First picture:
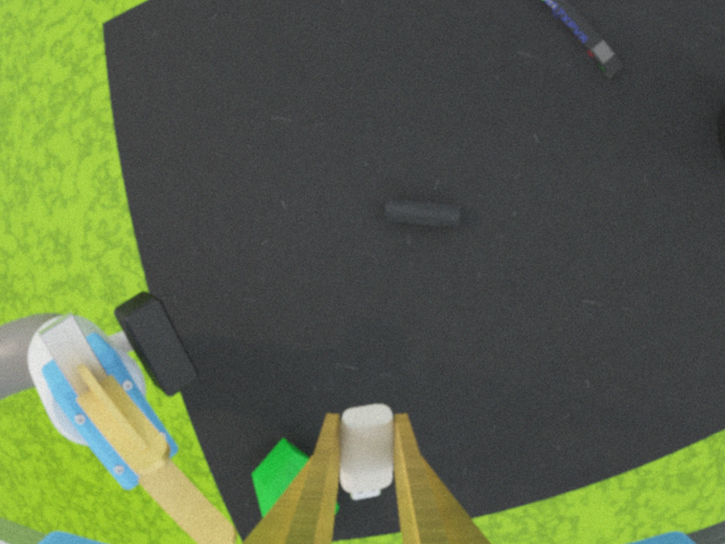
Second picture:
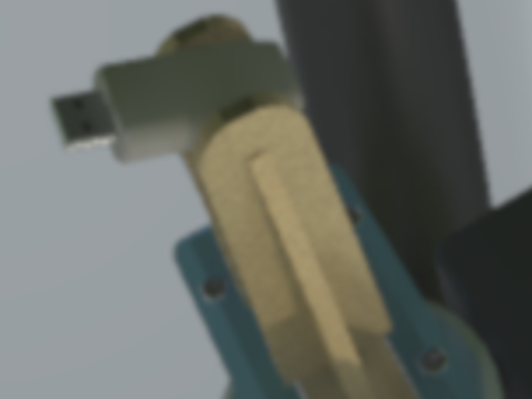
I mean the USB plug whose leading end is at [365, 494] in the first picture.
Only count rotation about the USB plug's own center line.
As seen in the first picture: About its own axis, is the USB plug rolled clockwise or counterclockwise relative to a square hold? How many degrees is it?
14 deg counterclockwise
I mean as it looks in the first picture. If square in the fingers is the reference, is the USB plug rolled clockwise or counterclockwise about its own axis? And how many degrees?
14 deg counterclockwise
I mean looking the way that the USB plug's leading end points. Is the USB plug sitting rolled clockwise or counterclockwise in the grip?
Counterclockwise
